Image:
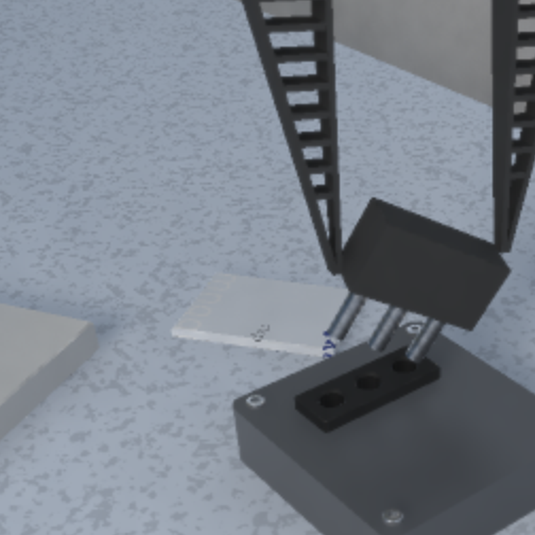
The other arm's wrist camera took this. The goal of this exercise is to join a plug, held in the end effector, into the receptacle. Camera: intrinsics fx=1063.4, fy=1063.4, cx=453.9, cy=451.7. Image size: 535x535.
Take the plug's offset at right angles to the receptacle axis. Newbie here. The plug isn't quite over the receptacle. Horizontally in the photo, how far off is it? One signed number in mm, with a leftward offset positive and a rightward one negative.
-2.2 mm
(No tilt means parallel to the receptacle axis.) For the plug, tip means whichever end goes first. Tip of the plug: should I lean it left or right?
Right.
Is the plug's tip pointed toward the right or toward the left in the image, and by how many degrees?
Toward the left, 30°
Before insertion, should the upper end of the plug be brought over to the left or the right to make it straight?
left
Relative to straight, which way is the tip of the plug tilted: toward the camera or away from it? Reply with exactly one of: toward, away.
toward
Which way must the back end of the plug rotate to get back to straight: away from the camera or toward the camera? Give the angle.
Toward the camera, 4°
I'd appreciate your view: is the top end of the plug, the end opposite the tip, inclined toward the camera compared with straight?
No
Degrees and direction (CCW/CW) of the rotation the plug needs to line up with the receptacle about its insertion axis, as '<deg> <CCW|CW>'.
20 CCW
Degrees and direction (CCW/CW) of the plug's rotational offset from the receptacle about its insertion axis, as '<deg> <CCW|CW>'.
20 CW
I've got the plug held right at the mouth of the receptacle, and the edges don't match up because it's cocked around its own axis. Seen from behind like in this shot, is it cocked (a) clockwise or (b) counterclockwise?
a
